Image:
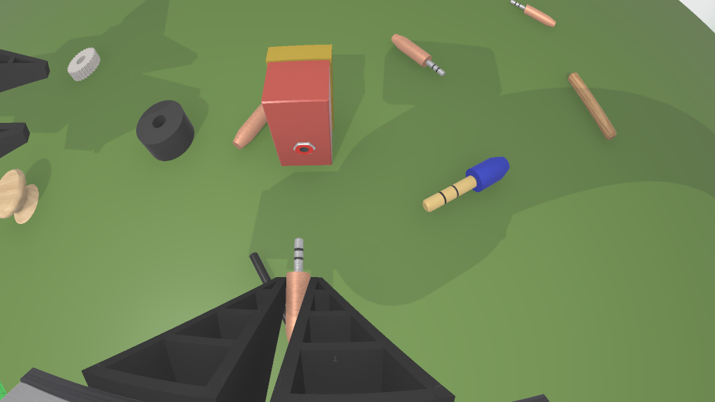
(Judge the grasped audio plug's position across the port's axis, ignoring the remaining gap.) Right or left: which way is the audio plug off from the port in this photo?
It's off to the left.
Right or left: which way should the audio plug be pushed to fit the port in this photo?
It should be pushed to the right.
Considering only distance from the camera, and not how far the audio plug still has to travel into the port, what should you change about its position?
Move it farther from the camera
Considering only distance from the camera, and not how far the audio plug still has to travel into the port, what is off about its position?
It is too close to the camera
